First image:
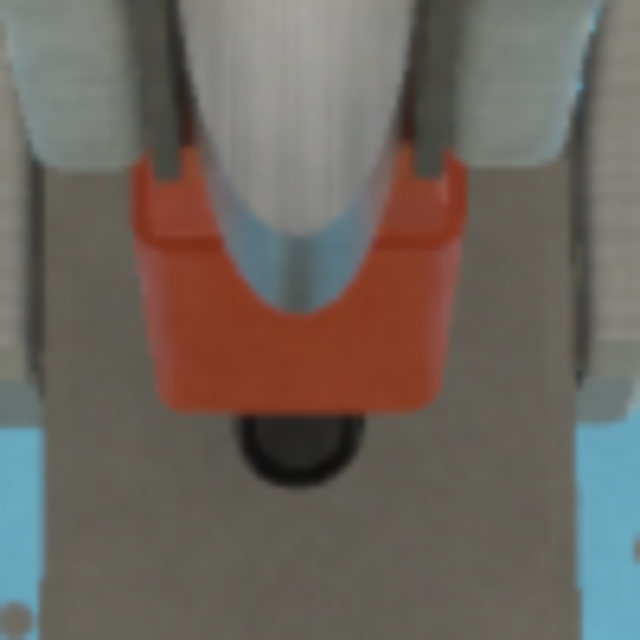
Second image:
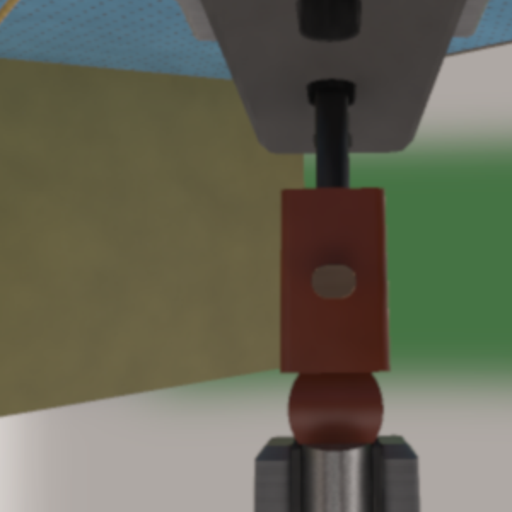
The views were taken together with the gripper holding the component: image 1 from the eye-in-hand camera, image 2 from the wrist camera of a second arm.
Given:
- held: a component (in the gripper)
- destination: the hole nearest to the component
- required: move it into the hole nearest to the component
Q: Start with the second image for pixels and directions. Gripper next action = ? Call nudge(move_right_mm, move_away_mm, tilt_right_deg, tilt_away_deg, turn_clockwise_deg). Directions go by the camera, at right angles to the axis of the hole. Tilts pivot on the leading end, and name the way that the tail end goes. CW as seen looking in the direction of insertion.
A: nudge(0.0, -0.6, 0, 0, 0)

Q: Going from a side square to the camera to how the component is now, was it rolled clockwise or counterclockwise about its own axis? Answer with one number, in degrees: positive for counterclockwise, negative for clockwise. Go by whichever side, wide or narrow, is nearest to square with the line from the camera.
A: 0

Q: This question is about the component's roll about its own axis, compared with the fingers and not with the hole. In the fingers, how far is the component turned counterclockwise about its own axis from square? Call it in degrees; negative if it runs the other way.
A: 0
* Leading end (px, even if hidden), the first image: (298, 363)
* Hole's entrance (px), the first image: (298, 356)
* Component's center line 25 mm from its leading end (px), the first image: (297, 242)
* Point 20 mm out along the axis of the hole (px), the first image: (297, 261)
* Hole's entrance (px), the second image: (331, 94)
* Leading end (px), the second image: (331, 97)
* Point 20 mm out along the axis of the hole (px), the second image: (332, 199)
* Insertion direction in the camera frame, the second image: [-0.01, -0.97, 0.26]
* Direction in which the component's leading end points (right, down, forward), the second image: [-0.01, -0.97, 0.26]
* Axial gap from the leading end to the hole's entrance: 0.0005 m
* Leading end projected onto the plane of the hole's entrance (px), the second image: (331, 95)
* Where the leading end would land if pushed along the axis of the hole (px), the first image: (298, 365)

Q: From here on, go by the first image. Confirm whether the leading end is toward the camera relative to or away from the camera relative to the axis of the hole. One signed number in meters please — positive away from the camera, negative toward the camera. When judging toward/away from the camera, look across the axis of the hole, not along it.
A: -0.0006
